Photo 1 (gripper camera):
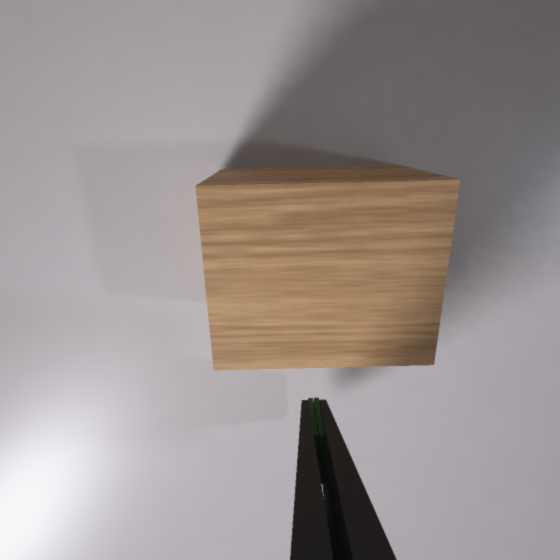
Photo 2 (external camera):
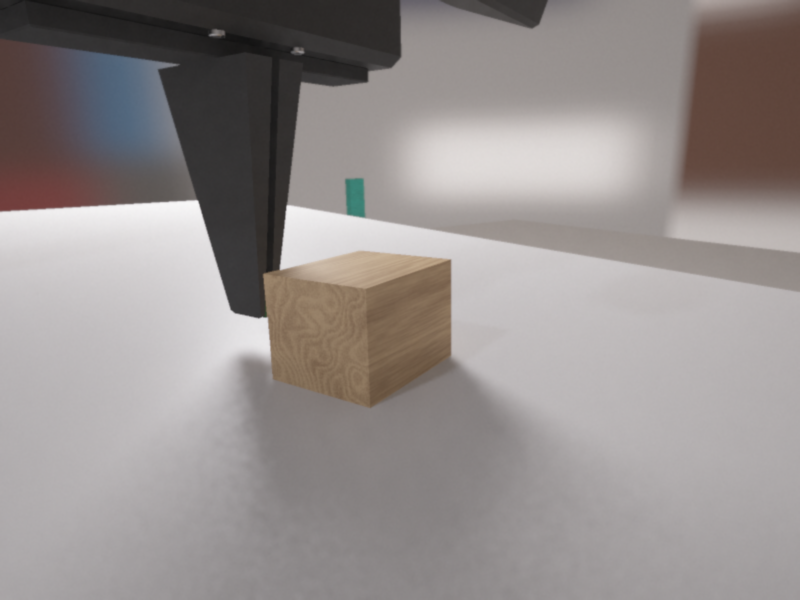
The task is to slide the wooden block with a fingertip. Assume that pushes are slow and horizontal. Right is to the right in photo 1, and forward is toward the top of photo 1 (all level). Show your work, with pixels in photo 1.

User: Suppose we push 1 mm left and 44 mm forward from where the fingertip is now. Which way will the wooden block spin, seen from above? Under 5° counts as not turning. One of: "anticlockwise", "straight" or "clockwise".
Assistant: Center of mass: [317, 257]
Path: [312, 420] to [315, 289]
Looking along the push, its line passes 1 mm right of the center of mass.
That leaves almost no lever to turn it.
Answer: straight
